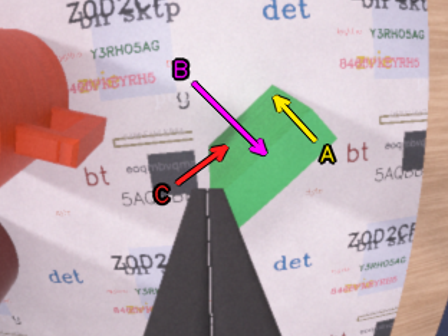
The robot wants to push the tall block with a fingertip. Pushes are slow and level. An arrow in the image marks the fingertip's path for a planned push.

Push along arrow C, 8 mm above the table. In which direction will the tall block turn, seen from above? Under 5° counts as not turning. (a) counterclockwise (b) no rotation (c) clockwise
b
